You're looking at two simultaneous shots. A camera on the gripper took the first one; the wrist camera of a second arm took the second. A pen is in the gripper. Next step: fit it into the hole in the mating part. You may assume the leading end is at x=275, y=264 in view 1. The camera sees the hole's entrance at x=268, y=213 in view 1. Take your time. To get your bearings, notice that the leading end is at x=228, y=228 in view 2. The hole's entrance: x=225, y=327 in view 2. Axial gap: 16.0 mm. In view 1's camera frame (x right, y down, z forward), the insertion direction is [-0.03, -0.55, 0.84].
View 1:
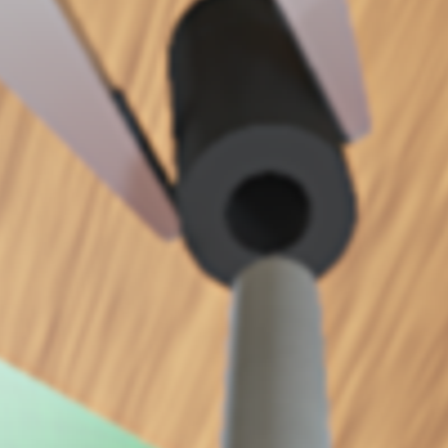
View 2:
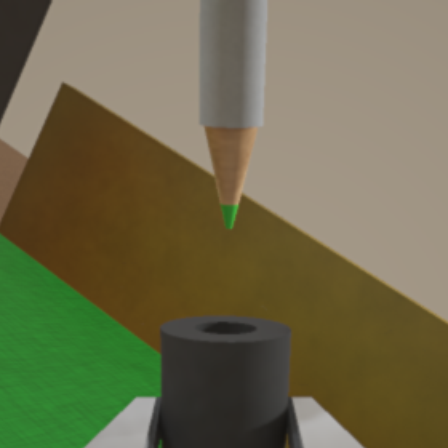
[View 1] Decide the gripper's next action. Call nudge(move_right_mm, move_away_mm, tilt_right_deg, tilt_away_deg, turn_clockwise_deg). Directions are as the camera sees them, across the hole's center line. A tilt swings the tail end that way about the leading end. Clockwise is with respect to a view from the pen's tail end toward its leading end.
nudge(0.2, 0.1, 3, 8, 0)
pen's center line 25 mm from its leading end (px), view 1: x=275, y=329
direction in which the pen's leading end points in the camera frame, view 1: [0.04, -0.43, 0.90]
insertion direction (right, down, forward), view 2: [-0.02, 0.96, 0.27]
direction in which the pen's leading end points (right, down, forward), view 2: [-0.02, 0.91, 0.41]
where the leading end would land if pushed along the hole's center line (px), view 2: x=226, y=328
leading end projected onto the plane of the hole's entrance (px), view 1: x=266, y=212
